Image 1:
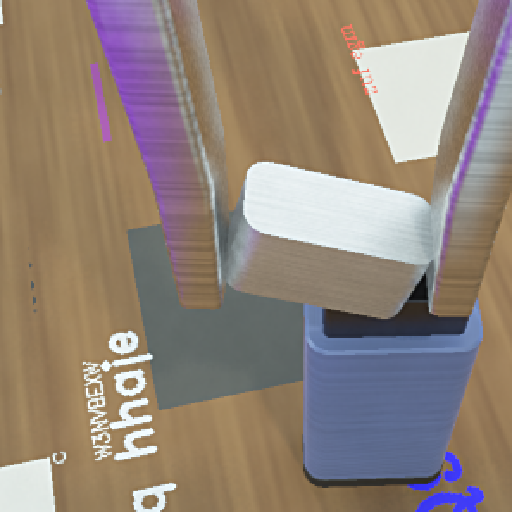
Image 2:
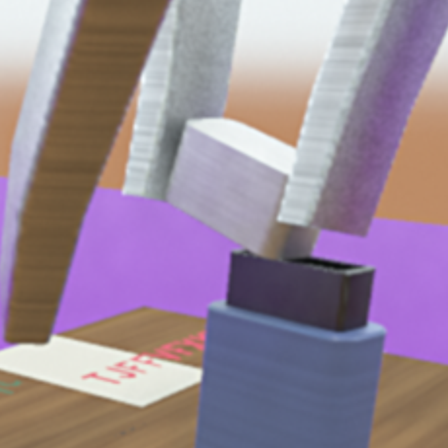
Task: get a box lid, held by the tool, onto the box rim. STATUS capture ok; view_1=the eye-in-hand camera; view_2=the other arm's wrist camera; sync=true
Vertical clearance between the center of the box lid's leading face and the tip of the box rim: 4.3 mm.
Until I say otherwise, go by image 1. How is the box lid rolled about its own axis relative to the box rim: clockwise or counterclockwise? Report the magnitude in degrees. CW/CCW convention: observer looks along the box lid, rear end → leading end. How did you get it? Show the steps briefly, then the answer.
Across its leading end, its midline runs from (223, 254) to (399, 289)
Matched to the box rim, that would run from (223, 259) to (399, 284)
So it's rolled about 4° clockwise
Answer: clockwise, 4 deg
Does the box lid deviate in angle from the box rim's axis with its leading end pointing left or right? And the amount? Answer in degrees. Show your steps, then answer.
Leading end at (313, 272)
10 mm back along its center line: (331, 236)
If it were straight, that would be at (314, 234)
The difference has a component of 16.7 px right
At about 6.24 px/mm, that's 16.7 / 6.24 = 2.7 mm
Its rear end leans asin(2.7 / 10) = 16° that way, so its leading end points left
Answer: left, 16 deg
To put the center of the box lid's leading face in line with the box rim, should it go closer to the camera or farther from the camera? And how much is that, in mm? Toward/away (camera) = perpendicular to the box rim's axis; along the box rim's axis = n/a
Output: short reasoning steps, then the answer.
Image 1: leading end at (313, 272), box rim at (398, 281)
Image 2: leading end at (235, 225), box rim at (300, 258)
Let g be the gap along the axis, d the offset away from image 1's camera, and s the offset to the right in image 1
s ≈ -14.6 mm
In image 1 it looks -0.6 mm out along the axis: 0.59 g + 0.81 d + 0.06 s = -0.6
In image 2 it looks 5.6 mm out along the axis: 0.98 g + 0.13 d - 0.12 s = 5.6
Solving: g = 4.3 mm, d = -2.8 mm
Answer: farther, 2.8 mm
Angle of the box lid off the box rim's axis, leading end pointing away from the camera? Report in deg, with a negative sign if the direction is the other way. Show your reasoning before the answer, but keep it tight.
Leading end at (313, 272)
10 mm back along its center line: (331, 236)
If it were straight, that would be at (314, 234)
The difference has a component of 1.4 px farther from the camera
At about 4.94 px/mm, that's 1.4 / 4.94 = 0.3 mm
Its rear end leans asin(0.3 / 10) = 2° that way, so its leading end points closer to the camera
Answer: -2
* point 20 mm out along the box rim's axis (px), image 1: (410, 205)
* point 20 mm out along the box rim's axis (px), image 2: (313, 149)
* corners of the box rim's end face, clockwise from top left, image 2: (227, 250), (258, 245), (379, 267), (348, 274)
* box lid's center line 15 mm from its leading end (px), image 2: (260, 151)
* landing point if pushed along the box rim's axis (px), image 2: (233, 247)
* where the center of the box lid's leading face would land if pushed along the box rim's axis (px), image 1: (313, 286)
